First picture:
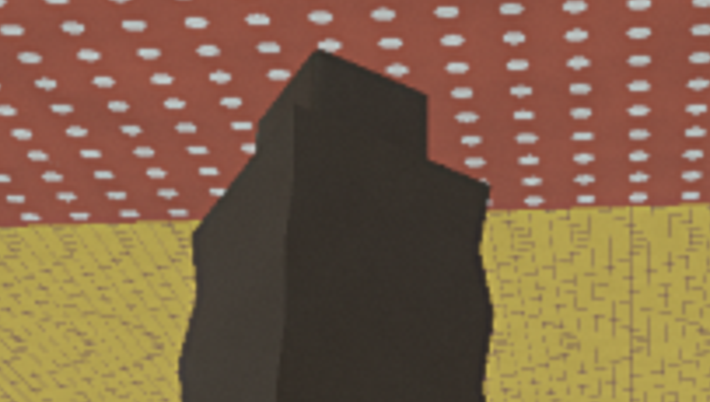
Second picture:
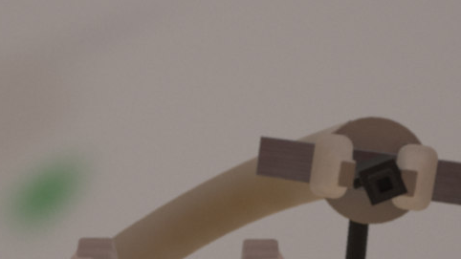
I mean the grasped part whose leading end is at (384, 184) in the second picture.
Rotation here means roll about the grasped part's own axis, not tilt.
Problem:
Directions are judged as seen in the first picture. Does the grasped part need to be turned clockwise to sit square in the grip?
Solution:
no
